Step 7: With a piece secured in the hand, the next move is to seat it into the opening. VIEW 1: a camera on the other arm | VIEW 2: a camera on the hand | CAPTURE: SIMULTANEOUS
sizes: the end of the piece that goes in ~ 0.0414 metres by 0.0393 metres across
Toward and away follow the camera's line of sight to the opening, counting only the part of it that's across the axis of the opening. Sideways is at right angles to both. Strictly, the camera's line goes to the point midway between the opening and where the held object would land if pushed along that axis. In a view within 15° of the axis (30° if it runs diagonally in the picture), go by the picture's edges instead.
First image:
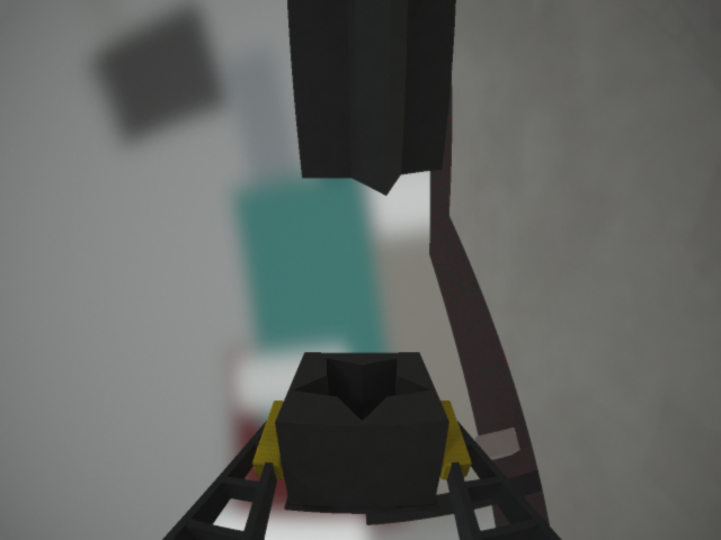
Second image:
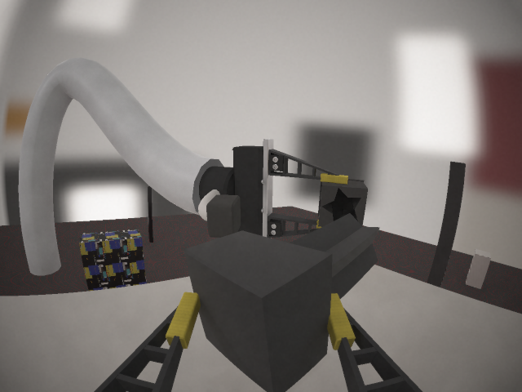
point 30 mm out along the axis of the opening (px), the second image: (345, 218)

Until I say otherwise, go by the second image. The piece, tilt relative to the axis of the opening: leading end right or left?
right

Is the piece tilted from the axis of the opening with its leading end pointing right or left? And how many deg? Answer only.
right, 30°
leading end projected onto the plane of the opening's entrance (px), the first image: (369, 371)
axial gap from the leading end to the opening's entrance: 6.70 cm
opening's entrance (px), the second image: (342, 208)
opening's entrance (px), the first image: (362, 381)

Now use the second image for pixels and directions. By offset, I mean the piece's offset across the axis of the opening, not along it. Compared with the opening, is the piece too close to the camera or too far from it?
Too far
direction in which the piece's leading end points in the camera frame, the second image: [0.75, -0.19, 0.64]
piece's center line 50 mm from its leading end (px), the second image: (320, 267)
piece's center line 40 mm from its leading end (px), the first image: (370, 30)

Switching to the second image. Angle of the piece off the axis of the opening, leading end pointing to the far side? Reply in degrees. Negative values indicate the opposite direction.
14

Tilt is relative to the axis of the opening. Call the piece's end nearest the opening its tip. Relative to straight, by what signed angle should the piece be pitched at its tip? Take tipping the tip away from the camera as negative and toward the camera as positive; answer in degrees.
+14°
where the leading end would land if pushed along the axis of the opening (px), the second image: (349, 211)
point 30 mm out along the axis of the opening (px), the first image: (362, 288)
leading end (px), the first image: (370, 163)

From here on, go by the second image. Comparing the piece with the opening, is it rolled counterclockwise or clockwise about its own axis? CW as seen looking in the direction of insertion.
counterclockwise
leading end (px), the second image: (357, 240)

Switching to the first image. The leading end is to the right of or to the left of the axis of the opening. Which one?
right

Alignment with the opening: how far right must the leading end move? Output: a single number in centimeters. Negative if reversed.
-0.24
